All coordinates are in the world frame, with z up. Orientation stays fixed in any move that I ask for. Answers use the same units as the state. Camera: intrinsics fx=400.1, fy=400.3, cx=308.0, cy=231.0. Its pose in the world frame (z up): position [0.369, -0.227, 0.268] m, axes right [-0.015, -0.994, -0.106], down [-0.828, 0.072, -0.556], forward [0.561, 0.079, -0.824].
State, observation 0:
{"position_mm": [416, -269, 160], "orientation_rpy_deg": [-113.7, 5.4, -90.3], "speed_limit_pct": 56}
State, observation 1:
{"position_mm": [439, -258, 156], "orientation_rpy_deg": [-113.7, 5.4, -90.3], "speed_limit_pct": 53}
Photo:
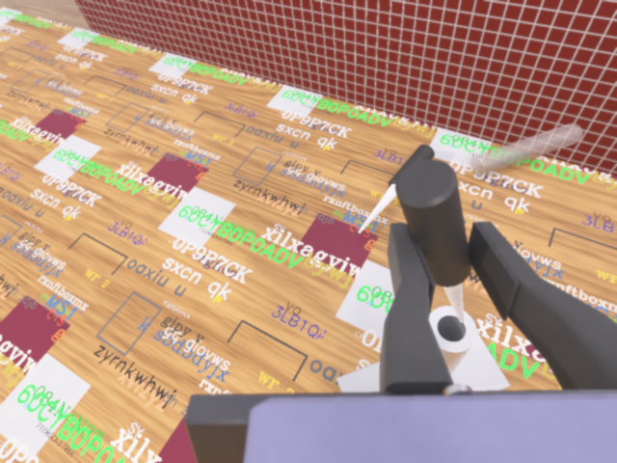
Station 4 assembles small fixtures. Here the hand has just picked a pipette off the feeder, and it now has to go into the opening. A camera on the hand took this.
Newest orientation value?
[-113.7, 5.4, -90.3]

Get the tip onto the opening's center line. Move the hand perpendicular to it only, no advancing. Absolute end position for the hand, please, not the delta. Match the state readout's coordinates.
[437, -254, 156]
